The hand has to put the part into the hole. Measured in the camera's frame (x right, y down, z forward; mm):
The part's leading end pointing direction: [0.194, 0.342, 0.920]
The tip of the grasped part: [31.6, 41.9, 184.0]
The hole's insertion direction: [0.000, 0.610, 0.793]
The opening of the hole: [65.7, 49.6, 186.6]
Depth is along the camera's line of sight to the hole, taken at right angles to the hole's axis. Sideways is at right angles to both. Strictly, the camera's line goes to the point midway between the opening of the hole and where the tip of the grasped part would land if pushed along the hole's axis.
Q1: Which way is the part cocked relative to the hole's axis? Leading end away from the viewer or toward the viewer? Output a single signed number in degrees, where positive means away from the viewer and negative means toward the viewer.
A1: 20.4
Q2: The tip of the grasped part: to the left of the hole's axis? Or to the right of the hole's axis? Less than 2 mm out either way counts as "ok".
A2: Left
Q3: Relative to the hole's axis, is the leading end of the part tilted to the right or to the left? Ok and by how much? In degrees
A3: Right, 0.5°
